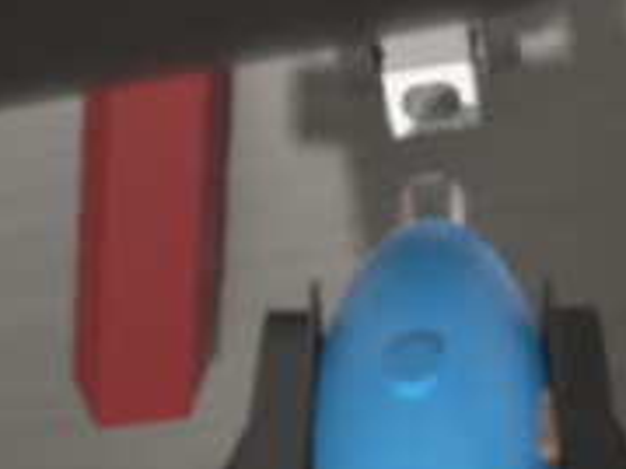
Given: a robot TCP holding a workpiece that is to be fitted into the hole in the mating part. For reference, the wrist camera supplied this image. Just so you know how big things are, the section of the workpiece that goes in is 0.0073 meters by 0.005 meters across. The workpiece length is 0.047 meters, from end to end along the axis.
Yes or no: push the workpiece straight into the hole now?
Yes. It's lined up and straight, so push it straight in.
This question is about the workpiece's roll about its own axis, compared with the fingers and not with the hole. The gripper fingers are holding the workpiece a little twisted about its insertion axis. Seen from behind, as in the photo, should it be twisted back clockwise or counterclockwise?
Clockwise
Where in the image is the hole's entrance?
[431, 101]
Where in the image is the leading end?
[431, 190]
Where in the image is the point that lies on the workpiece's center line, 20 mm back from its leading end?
[431, 323]
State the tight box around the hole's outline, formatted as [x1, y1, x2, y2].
[400, 80, 462, 123]
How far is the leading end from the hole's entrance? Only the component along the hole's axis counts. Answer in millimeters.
17 mm
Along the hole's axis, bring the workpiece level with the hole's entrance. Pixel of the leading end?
[431, 103]
